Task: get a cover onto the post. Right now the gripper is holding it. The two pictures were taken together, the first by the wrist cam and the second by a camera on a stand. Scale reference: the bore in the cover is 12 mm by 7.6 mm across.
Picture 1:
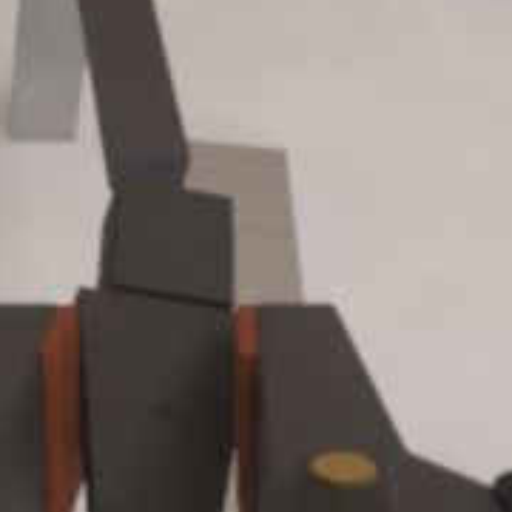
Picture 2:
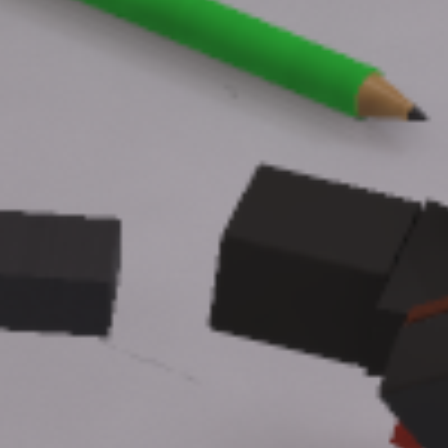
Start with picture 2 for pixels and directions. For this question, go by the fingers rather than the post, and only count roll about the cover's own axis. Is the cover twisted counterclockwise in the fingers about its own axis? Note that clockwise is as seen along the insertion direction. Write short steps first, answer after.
Across its leading end, its midline runs from (226, 294) to (240, 196)
Square in the fingers, that would run from (230, 284) to (236, 206)
So it's rolled about 17° clockwise
So: No
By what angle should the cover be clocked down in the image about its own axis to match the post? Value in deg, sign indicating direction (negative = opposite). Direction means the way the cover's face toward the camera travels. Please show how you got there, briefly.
Across its leading end, its midline runs from (226, 294) to (240, 196)
Matched to the post, that would run from (227, 291) to (239, 198)
So it's rolled about 5° up in the image
So: 5
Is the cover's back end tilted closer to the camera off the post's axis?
Yes
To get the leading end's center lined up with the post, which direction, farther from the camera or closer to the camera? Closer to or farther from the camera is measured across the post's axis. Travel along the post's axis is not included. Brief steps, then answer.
Picture 2: leading end at (233, 245), post at (114, 278)
Picture 1: leading end at (166, 211), post at (149, 174)
Let g be the gap along the axis, d the offset away from picture 2's camera, and s the offset downward in picture 2
s ≈ -4.1 mm
In picture 2 it looks 11.5 mm out along the axis: 1.0 g + 0.07 d = 11.5
In picture 1 it looks 1.3 mm across the axis (right is positive): 0.62 d - 0.78 s = 1.3
Solving: g = 11.7 mm, d = -3.1 mm
So: Farther
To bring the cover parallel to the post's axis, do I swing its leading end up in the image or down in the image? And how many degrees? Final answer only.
10 deg down
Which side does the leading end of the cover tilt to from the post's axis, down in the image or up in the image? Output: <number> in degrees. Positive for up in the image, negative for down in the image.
10
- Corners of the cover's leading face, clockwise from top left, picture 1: (118, 174), (235, 195), (211, 245), (100, 226)
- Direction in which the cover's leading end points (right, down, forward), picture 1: [0.03, -0.79, 0.61]
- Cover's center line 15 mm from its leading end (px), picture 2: (378, 281)
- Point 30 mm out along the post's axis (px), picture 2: (413, 299)
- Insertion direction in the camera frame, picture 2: [-1.00, -0.07, 0.01]
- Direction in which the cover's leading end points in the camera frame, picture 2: [-0.97, -0.25, 0.09]
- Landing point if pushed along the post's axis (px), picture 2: (115, 237)
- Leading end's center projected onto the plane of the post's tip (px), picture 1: (153, 148)
